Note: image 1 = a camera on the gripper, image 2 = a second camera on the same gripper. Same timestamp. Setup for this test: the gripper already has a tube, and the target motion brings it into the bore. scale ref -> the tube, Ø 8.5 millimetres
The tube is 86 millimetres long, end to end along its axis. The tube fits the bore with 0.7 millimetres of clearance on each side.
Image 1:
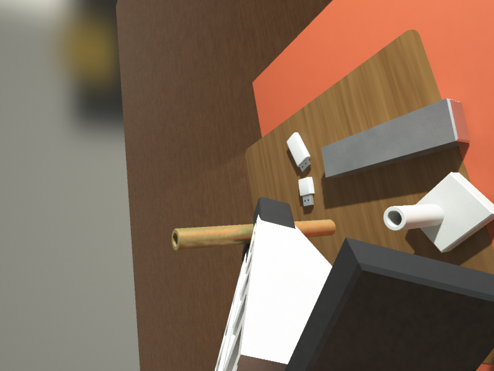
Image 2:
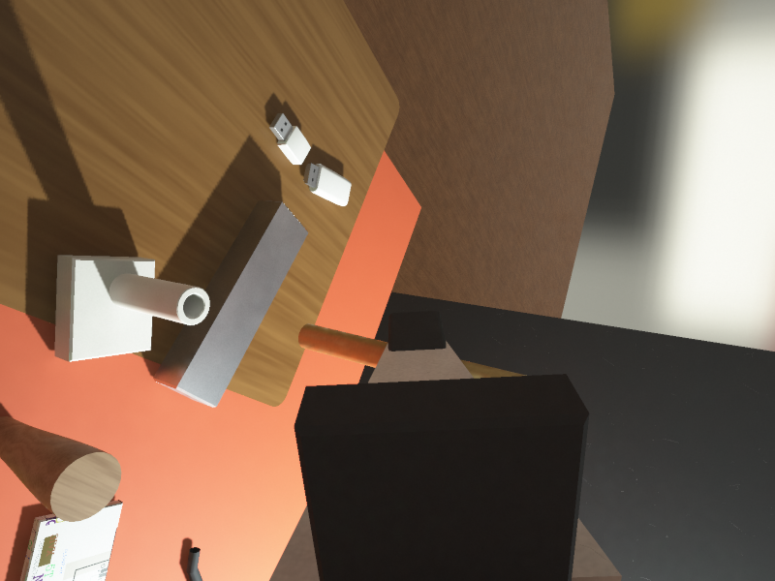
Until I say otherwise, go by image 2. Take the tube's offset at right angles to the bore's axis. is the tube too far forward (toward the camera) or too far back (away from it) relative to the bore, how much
too far forward, 1.9 mm

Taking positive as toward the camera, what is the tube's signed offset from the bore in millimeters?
+1.9 mm

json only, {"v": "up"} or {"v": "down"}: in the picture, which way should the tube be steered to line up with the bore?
{"v": "up"}
